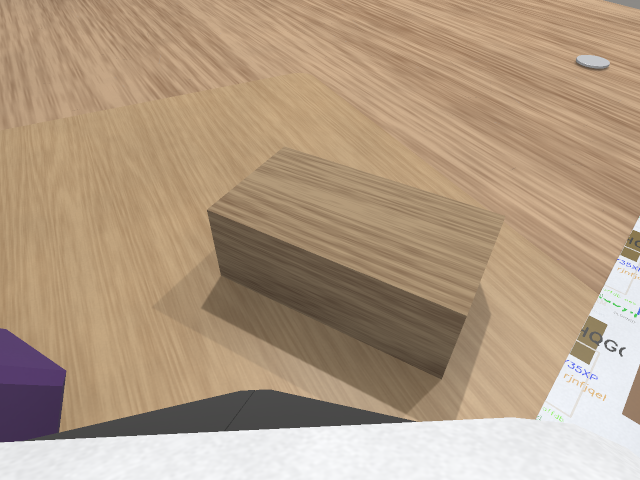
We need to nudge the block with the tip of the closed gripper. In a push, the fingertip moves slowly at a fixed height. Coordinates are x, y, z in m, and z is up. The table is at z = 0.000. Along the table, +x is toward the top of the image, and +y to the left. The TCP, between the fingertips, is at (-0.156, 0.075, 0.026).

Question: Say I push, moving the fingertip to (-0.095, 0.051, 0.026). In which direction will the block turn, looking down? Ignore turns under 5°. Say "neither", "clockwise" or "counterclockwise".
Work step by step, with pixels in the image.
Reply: The push goes from (256, 408) to (345, 237).
In the image, it goes mostly up.
The center of mass is at (352, 248). Projected to the push's height, it's at (354, 227).
The push's line passes through the center of mass.
Pushing up, through the center of mass, slides it with almost no turn.
Answer: neither

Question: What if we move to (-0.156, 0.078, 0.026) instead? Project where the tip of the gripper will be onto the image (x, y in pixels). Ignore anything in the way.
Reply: (245, 408)

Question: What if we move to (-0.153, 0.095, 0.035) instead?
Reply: (167, 376)

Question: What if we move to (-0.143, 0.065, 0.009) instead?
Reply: (302, 396)

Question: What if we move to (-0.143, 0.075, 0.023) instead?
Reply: (262, 367)

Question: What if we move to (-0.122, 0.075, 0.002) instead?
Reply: (273, 344)

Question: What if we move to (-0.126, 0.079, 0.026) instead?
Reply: (253, 308)
